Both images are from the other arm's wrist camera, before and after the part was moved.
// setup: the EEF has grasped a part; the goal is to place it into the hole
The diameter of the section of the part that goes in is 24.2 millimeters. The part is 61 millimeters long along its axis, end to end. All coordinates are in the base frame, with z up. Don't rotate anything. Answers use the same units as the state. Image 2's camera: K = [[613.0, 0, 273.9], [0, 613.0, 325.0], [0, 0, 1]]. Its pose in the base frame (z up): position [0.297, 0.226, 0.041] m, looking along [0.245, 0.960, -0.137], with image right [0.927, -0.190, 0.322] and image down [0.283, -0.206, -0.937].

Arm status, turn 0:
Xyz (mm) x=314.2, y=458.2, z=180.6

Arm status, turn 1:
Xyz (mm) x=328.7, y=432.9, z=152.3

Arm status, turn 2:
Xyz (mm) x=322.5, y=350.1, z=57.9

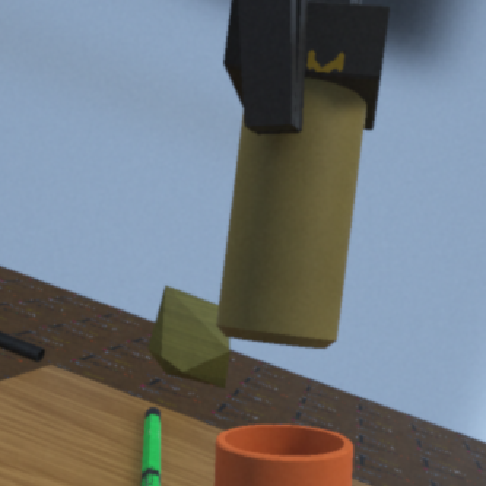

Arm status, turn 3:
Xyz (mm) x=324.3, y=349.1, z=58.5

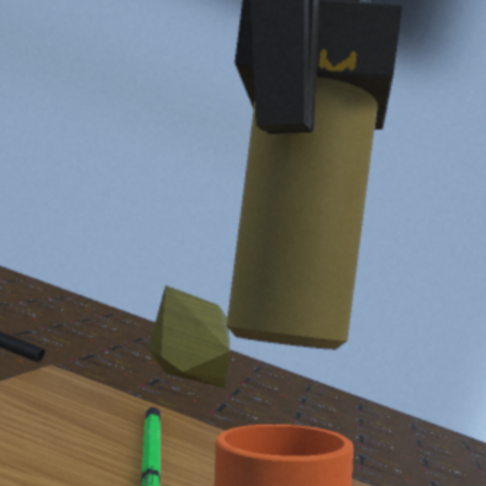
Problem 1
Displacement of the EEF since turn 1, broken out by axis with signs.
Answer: x=-4.4, y=-83.8, z=-93.8

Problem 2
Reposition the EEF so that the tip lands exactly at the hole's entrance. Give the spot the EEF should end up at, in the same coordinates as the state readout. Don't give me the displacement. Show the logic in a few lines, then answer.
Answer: Now at x=324.3, y=349.1, z=58.5
Move by x=6.5, y=-0.2, z=-19.2
x: 324.3 + 6.5 = 330.8
y: 349.1 - 0.2 = 348.9
z: 58.5 - 19.2 = 39.3
Answer: x=330.8, y=348.9, z=39.3

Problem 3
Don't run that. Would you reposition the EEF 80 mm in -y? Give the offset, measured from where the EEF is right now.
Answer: x=0.0, y=-80.0, z=0.0
